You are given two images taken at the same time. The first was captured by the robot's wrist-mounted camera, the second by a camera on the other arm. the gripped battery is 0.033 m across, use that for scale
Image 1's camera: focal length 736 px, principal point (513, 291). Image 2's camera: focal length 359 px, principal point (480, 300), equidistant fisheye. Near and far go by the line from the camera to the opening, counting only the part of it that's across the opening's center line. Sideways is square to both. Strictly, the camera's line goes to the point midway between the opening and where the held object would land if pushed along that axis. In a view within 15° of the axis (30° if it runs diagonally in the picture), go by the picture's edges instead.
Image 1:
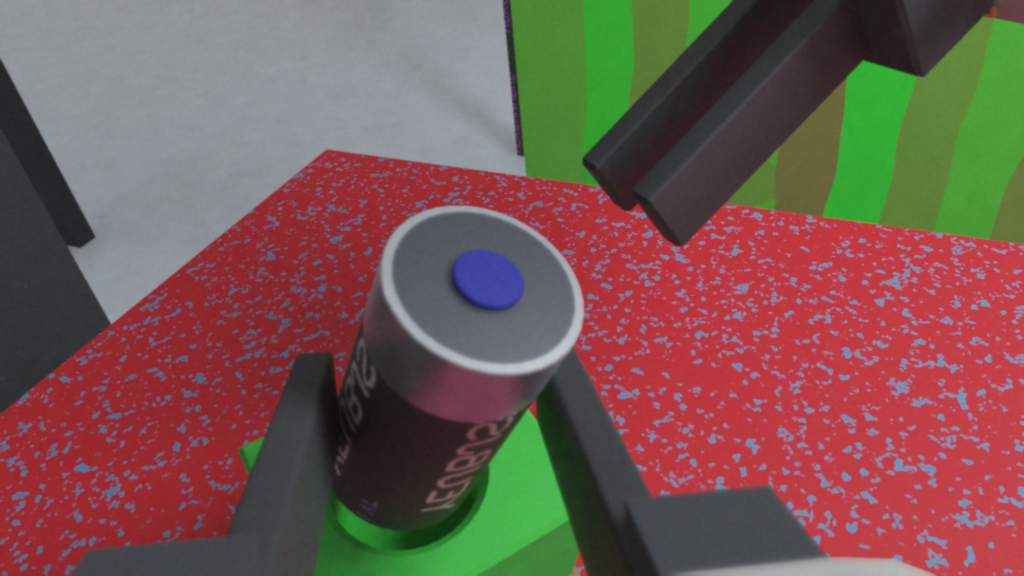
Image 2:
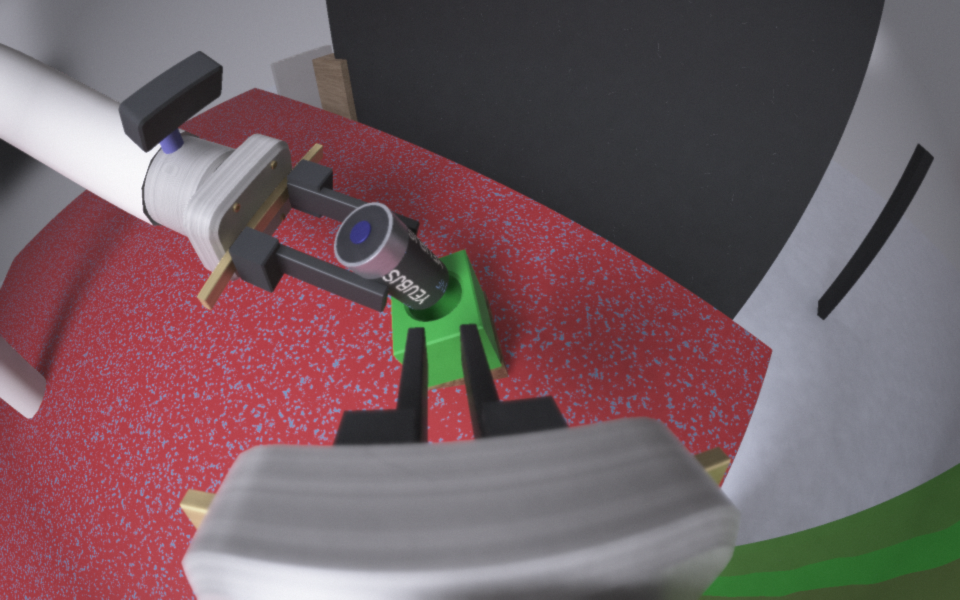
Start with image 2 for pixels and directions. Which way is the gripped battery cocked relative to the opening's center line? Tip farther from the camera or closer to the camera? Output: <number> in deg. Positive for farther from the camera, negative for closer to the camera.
12
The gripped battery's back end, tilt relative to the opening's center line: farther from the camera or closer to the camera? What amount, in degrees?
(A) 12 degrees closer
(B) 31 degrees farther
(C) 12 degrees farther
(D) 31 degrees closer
A
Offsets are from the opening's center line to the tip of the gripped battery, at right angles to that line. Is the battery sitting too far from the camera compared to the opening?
Yes
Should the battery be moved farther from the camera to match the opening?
No
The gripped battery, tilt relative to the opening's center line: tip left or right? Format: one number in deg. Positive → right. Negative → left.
12
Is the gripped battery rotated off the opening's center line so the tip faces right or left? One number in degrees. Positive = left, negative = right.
-12
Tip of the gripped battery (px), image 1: (400, 456)
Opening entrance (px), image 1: (403, 470)
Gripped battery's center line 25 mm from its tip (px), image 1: (429, 398)
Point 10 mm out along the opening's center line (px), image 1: (400, 450)
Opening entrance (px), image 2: (433, 294)
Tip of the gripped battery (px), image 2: (423, 282)
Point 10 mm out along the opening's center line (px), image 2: (427, 284)
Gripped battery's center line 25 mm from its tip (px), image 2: (401, 265)
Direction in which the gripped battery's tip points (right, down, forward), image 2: [0.33, 0.33, 0.88]
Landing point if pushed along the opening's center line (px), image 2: (430, 294)
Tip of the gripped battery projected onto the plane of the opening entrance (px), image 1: (404, 478)
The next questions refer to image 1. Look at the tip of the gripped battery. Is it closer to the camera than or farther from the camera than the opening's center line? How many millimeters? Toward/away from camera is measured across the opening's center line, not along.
1.9 mm closer
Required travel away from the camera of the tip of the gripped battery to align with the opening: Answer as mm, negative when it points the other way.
1.9
